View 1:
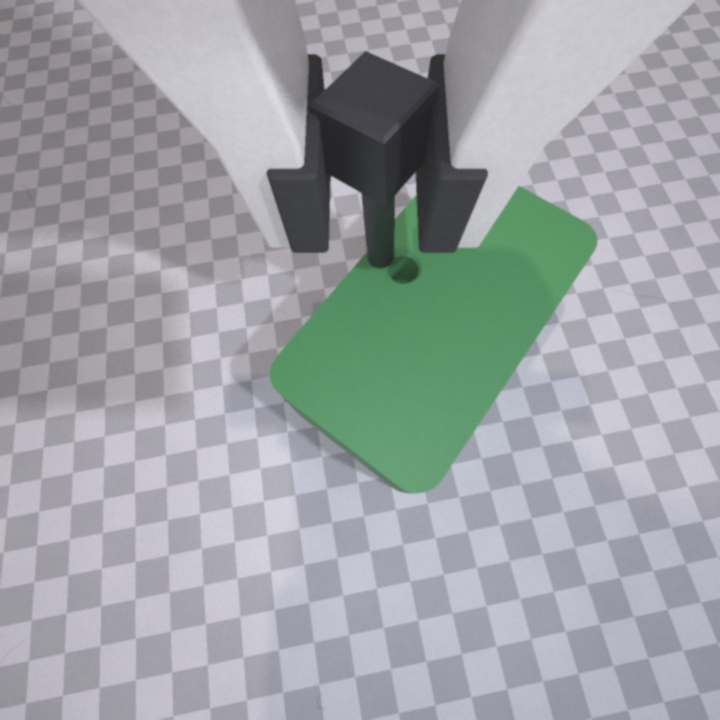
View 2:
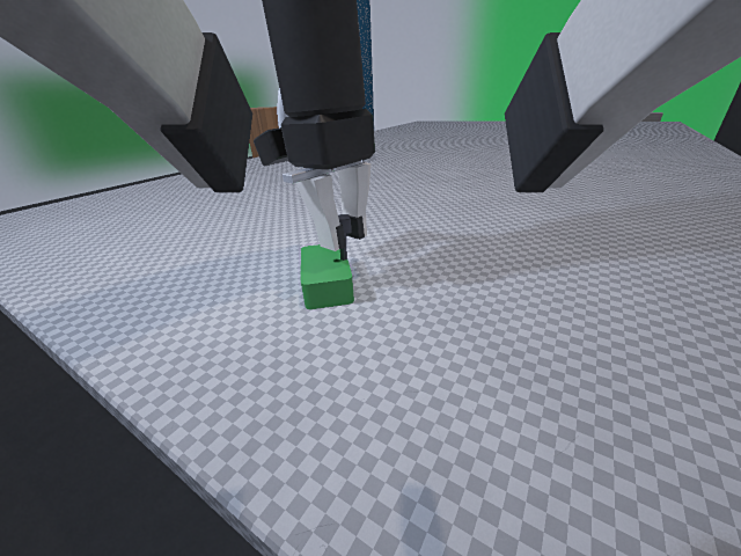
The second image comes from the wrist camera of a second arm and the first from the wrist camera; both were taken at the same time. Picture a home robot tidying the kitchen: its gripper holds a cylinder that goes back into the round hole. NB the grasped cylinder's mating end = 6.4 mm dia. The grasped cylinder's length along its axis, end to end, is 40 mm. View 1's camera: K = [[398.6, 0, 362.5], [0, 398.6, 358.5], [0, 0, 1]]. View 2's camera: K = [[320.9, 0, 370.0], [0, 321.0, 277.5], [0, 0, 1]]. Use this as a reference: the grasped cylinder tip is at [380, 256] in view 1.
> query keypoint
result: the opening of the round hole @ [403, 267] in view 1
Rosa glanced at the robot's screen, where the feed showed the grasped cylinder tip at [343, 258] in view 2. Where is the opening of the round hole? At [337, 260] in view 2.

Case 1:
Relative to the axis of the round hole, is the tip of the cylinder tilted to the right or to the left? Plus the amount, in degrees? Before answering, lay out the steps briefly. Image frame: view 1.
Tip at [380, 256]
30 mm back along its center line: [376, 151]
If it were straight, that would be at [384, 155]
The difference has a component of 8.4 px to the left
At about 6.01 px/mm, that's 8.4 / 6.01 = 1.4 mm
Its rear end leans asin(1.4 / 30) = 3° that way, so its tip points to the right
Final answer: Right, 3°

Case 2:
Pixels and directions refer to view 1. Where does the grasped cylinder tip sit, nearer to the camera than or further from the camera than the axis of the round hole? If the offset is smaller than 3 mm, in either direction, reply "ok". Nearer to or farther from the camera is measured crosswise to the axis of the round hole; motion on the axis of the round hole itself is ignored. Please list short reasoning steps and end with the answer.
View 1: tip at [380, 256], round hole at [403, 267]
View 2: tip at [343, 258], round hole at [337, 260]
Let g be the gap along the axis, d the offset away from view 1's camera, and s the offset to the right in view 1
s ≈ -5.5 mm
In view 1 it looks 1.9 mm out along the axis: 0.52 g + 0.85 d + 0.05 s = 1.9
In view 2 it looks 0.8 mm out along the axis: 0.89 g - 0.37 d - 0.25 s = 0.8
Solving: g = 0.3 mm, d = 2.4 mm
Final answer: ok
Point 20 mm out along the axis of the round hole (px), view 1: [411, 210]
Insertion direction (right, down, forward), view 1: [0.02, 0.32, 0.95]
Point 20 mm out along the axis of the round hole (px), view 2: [335, 240]
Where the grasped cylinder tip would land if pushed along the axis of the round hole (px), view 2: [343, 259]
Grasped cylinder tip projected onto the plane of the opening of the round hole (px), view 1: [380, 257]

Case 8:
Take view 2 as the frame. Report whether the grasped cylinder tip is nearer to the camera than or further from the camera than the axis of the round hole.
Further

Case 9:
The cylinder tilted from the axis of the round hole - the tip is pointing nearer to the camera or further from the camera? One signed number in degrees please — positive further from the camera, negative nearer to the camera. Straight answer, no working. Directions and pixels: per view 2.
-1
